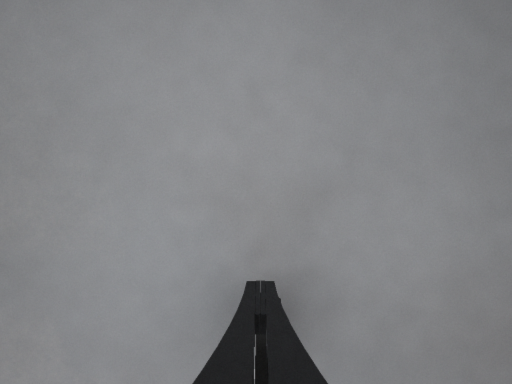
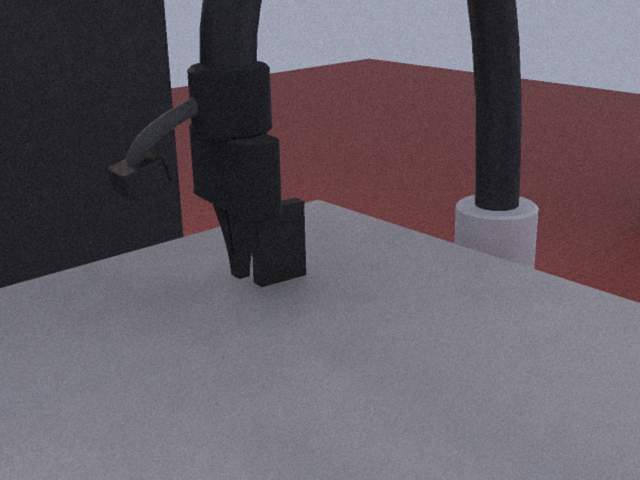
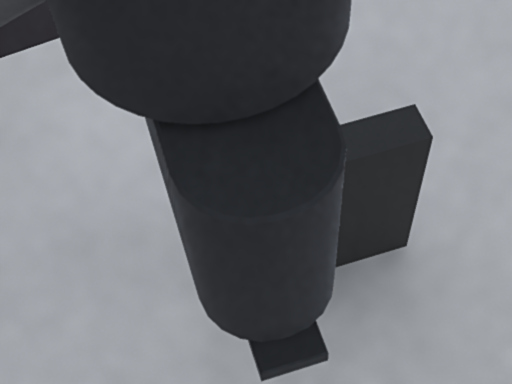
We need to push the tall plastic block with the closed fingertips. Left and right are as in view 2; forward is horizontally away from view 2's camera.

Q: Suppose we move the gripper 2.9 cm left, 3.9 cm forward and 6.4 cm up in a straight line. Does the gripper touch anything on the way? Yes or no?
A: No
